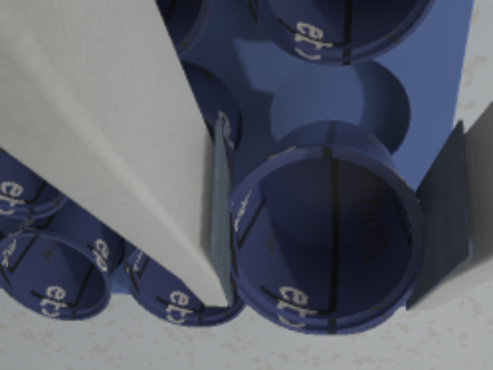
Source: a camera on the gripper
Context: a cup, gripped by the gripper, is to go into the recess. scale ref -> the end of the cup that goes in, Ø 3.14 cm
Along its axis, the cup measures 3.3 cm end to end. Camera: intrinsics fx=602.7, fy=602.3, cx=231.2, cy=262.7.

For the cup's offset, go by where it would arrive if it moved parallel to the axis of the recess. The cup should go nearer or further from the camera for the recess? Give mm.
Nearer, 2.5 mm.

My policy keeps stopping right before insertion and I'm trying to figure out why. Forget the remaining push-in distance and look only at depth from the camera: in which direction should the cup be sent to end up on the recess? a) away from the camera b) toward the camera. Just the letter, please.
b

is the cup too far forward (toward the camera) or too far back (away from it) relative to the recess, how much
too far back, 2.5 mm

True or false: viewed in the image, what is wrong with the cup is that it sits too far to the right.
False

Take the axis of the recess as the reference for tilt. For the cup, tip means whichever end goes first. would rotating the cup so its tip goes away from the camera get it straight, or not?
no

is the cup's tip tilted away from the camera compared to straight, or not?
yes

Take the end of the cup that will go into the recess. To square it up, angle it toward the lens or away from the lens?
Toward the lens
